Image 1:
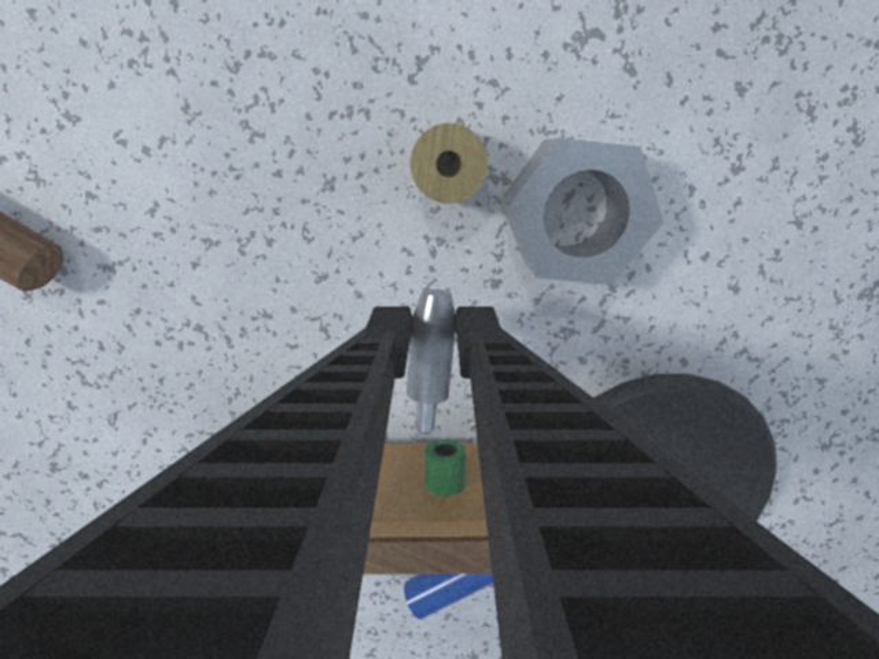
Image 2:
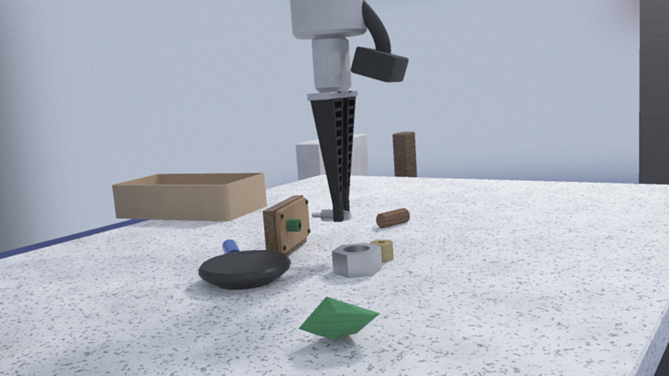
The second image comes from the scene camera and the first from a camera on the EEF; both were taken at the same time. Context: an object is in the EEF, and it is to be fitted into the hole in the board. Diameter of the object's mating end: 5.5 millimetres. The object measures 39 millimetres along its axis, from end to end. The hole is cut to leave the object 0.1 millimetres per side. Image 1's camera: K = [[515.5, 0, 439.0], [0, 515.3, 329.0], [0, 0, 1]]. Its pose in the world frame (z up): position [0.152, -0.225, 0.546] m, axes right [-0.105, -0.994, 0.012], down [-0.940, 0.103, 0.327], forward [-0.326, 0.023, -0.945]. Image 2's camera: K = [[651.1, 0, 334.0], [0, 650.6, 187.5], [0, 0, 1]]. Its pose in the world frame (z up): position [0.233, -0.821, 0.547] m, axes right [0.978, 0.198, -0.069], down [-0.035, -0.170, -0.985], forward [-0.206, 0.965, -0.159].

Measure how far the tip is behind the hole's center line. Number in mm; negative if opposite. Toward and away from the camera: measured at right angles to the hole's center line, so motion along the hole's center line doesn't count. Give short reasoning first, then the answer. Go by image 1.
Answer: Image 1: tip at (424, 429), hole at (445, 450)
Image 2: tip at (312, 215), hole at (299, 225)
Let g be the gap along the axis, d the offset away from image 1's camera, and s the offset to the right in image 1
s ≈ -5.9 mm
In image 1 it looks 5.4 mm out along the axis: 0.85 g + 0.53 d + 0.01 s = 5.4
In image 2 it looks -10.0 mm across the axis (down is positive): 0.97 d + 0.22 s = -10.0
Solving: g = 12.0 mm, d = -9.0 mm
=> -9.0
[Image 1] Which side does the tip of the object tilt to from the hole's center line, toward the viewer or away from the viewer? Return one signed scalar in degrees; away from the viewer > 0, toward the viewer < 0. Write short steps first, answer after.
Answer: Tip at (424, 429)
30 mm back along its center line: (433, 327)
If it were straight, that would be at (423, 327)
The difference has a component of 0.2 px away from the viewer
At about 1.25 px/mm, that's 0.2 / 1.25 = 0.2 mm
Its rear end leans asin(0.2 / 30) = 0° that way
=> 0
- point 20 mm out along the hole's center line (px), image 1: (445, 389)
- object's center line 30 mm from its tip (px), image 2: (340, 215)
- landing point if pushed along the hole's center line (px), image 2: (300, 215)
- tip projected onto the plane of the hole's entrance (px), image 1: (424, 467)
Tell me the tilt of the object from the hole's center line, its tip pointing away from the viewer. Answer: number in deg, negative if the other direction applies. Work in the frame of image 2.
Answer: 5
